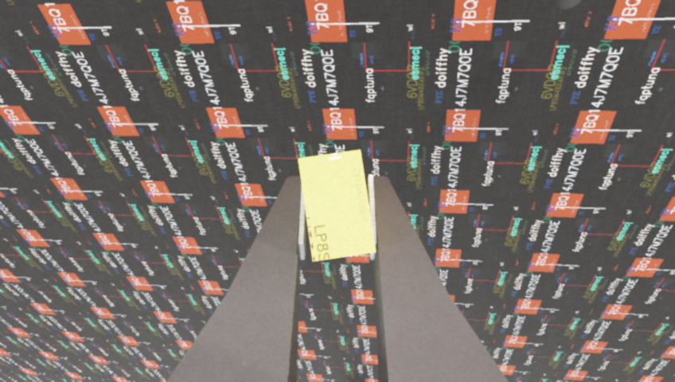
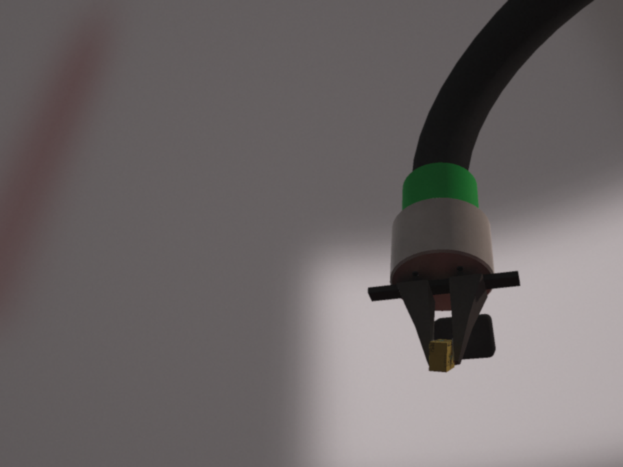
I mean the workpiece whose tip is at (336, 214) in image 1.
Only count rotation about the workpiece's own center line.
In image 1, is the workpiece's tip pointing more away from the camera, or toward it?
Away
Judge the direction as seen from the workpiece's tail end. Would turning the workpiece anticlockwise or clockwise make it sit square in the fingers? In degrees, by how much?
8 degrees clockwise
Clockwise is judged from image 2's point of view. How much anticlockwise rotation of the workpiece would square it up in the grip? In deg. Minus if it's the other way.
8
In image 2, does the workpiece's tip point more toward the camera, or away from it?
Toward
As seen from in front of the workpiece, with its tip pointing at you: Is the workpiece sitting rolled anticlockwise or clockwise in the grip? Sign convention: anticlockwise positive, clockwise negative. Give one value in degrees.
-8
